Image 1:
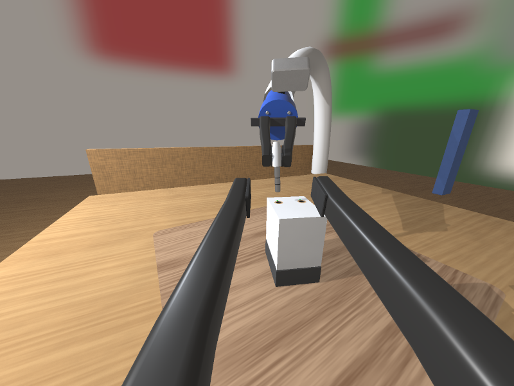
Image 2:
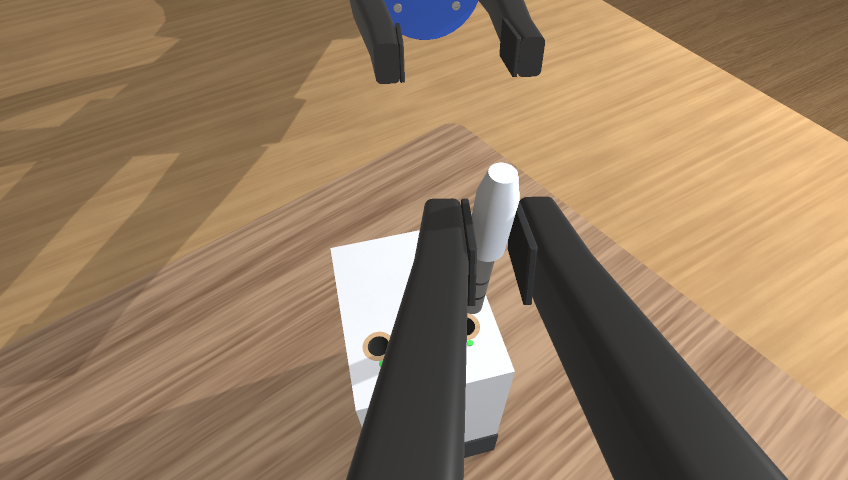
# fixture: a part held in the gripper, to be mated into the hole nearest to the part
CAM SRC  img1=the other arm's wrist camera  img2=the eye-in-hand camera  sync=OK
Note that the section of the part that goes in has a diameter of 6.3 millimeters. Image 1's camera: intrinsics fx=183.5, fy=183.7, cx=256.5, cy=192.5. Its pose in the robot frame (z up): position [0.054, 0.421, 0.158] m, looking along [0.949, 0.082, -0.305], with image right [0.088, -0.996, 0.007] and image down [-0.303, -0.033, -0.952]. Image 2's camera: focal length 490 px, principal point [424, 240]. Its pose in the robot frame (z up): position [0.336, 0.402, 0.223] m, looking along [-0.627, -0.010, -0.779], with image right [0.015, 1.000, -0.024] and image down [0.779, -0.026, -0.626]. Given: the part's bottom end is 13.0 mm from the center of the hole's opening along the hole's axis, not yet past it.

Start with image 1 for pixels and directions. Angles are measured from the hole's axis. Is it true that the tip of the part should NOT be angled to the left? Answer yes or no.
no
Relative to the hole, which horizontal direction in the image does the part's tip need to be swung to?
Left
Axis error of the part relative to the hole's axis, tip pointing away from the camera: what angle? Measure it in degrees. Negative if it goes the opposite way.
-0.4
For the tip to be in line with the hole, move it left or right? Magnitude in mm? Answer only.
2 mm right
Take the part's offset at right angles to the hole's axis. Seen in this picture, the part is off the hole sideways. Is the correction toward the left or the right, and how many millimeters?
Toward the right, 2 mm
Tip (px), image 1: [277, 191]
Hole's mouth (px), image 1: [278, 202]
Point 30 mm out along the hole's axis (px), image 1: [279, 177]
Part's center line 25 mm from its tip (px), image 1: [277, 170]
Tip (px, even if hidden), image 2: [471, 306]
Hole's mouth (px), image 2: [464, 326]
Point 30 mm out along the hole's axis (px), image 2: [468, 273]
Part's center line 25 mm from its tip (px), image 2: [482, 257]
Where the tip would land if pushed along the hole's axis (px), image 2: [469, 327]
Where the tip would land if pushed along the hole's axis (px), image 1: [277, 202]
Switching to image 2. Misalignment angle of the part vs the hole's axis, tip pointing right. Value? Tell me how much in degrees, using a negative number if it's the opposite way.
-4.1
